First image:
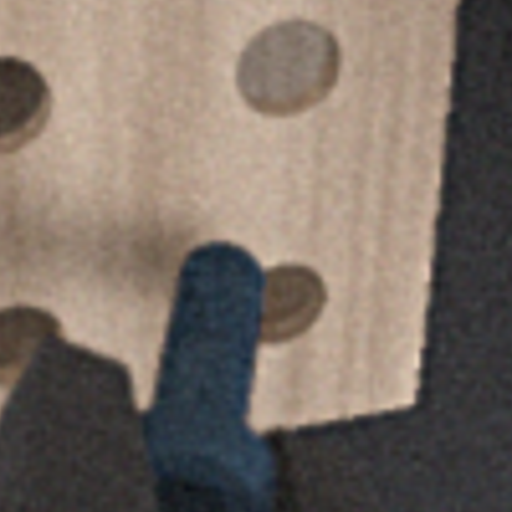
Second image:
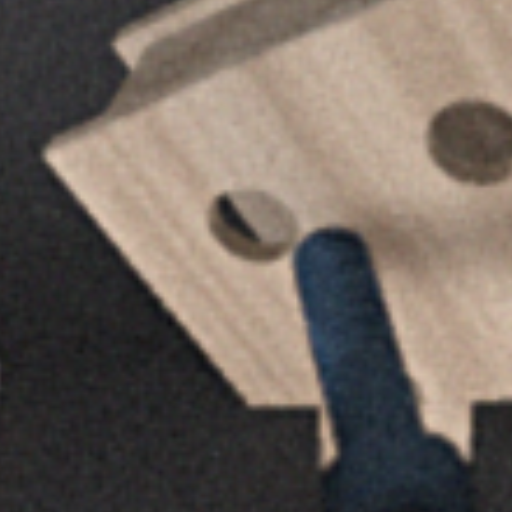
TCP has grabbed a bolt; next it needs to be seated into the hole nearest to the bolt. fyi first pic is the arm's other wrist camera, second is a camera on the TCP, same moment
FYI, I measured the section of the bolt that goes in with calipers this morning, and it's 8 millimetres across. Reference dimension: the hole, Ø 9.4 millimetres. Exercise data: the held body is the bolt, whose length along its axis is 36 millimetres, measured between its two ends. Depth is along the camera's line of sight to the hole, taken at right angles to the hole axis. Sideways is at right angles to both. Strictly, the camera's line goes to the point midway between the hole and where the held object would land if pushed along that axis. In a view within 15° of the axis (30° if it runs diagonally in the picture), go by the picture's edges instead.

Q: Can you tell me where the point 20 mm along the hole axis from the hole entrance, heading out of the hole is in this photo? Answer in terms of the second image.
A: [196, 369]

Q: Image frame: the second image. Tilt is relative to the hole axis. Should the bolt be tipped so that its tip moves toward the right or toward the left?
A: Its tip should move toward the right.

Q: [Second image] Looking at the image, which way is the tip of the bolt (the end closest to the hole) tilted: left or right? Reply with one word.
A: left

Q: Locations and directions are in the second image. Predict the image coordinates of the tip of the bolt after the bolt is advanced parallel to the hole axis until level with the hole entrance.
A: [333, 246]

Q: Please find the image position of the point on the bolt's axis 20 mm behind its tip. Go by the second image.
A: [368, 396]

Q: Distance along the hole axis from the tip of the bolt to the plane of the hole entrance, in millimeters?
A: 1.5 mm

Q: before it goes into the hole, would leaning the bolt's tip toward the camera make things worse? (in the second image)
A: no

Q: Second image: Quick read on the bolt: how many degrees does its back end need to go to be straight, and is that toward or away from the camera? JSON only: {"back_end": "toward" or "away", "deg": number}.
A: {"back_end": "away", "deg": 10.0}

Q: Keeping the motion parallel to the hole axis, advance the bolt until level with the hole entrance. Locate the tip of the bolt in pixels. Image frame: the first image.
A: [217, 268]

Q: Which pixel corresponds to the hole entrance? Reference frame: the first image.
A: [279, 305]

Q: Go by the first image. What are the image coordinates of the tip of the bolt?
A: [222, 277]

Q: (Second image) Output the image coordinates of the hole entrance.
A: [253, 226]

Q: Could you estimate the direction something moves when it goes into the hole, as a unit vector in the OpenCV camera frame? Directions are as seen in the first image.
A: [-0.24, -0.58, 0.78]

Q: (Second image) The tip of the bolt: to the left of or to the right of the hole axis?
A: right

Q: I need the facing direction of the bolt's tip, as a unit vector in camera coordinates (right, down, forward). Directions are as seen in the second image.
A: [-0.19, -0.64, 0.75]

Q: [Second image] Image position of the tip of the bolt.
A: [329, 256]

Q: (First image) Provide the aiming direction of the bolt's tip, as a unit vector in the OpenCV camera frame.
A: [0.12, -0.48, 0.87]

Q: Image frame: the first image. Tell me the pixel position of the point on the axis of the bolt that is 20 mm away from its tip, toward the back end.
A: [202, 396]

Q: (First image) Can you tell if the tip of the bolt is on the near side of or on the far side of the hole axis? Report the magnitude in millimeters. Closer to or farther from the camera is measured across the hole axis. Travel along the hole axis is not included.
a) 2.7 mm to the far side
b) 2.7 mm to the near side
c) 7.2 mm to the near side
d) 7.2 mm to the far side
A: c
